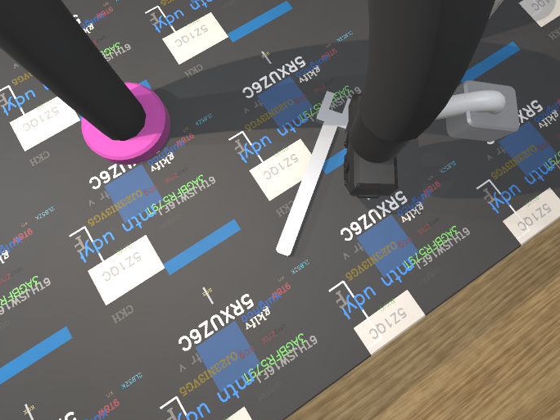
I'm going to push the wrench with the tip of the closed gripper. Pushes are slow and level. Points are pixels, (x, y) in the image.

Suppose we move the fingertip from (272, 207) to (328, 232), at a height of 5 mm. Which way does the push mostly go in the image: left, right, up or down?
right

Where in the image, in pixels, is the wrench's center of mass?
(315, 164)

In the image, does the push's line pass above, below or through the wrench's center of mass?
Below it

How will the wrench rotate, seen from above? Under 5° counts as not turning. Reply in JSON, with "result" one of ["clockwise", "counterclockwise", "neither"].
{"result": "counterclockwise"}
